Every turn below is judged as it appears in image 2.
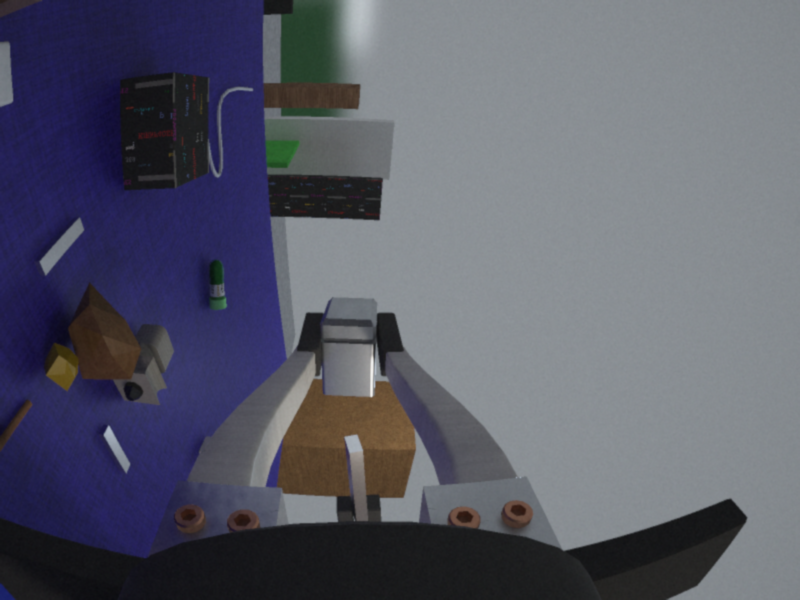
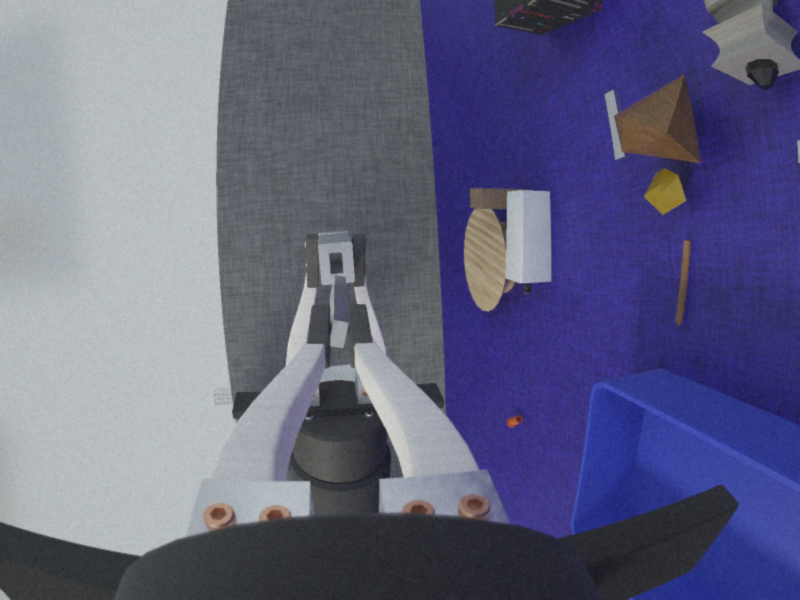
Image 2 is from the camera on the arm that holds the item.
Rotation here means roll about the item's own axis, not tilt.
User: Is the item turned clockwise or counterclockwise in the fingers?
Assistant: clockwise
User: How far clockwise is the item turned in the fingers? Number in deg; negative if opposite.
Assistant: 12
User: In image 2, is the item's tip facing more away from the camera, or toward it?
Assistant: away
